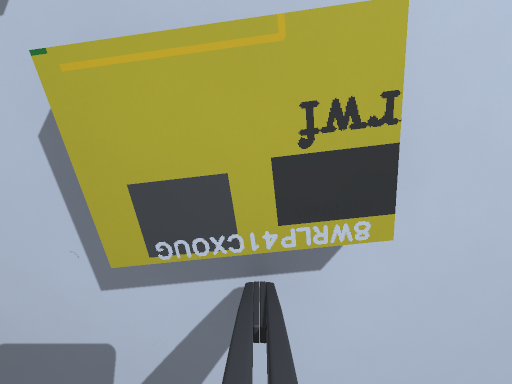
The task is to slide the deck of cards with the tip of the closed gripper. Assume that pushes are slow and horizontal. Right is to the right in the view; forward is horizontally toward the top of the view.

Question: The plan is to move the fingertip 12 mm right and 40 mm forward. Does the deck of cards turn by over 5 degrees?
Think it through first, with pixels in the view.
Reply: The push goes from [259, 288] to [297, 195].
In the view, it goes mostly up.
The center of mass is at [235, 149]. Projected to the push's height, it's at [236, 145].
The push's line passes right of the center of mass.
Pushing up, right of the center of mass, turns it counterclockwise.
Answer: Yes
